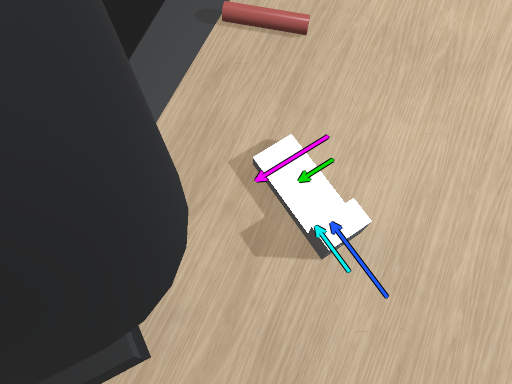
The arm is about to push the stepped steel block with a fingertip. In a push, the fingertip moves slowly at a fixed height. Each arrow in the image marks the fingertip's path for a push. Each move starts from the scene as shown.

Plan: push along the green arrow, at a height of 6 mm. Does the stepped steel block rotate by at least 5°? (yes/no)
yes

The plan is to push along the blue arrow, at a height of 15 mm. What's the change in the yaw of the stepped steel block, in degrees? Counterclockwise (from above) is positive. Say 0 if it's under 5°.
0

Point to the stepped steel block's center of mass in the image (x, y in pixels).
(313, 202)
